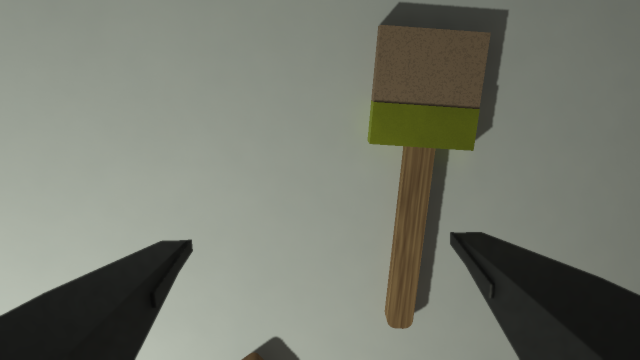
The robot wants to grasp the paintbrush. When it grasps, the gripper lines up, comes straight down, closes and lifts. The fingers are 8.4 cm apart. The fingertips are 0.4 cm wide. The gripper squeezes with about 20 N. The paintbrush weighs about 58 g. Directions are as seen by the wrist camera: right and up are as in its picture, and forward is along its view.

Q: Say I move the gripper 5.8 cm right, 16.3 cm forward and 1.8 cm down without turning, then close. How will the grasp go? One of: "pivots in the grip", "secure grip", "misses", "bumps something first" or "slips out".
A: secure grip

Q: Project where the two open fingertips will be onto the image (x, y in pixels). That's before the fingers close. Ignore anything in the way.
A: (344, 238) and (468, 235)

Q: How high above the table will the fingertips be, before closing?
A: 0.5 cm

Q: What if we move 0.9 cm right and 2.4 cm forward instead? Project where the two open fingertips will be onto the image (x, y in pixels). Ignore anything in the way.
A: (232, 236) and (455, 230)

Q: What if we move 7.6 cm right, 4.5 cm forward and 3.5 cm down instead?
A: (402, 314) and (601, 308)

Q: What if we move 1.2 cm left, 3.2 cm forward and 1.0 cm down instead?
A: (184, 258) and (397, 252)

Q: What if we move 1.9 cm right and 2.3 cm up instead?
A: (249, 175) and (506, 168)

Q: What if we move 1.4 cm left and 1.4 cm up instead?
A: (149, 203) and (406, 196)

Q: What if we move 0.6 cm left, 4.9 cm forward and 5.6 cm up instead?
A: (210, 98) and (404, 93)

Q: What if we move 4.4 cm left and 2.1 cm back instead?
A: (15, 255) and (314, 247)
